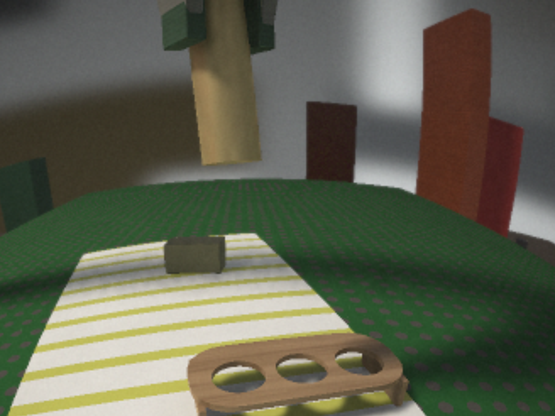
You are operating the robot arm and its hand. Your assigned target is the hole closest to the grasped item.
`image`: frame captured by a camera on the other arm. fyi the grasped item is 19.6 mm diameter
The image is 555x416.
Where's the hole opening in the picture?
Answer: (238, 376)
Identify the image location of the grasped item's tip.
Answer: (232, 162)
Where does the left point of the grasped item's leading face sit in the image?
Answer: (202, 165)
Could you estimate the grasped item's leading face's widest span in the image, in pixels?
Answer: 59 px
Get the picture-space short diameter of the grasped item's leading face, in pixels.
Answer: 3 px
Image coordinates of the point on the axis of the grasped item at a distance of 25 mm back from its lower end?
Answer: (224, 93)
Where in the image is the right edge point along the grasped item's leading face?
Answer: (261, 160)
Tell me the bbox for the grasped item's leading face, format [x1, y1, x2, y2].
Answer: [202, 159, 261, 166]
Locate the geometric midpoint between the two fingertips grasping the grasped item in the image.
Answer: (220, 47)
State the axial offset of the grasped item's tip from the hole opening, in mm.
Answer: 86.6 mm
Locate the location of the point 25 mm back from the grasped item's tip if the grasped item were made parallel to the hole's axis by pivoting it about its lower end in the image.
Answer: (229, 91)
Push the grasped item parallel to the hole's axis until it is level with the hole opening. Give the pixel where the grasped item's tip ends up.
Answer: (238, 374)
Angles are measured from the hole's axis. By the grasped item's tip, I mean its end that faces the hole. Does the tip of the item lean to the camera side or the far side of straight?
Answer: It leans to the camera side, by 6.2°.
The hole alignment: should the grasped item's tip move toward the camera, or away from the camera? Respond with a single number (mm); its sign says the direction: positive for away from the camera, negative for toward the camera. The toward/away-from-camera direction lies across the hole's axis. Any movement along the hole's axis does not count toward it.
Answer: -1.0
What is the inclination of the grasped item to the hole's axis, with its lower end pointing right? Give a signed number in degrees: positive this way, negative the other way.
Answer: 4.0
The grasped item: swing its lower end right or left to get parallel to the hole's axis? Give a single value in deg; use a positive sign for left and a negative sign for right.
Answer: 4.0
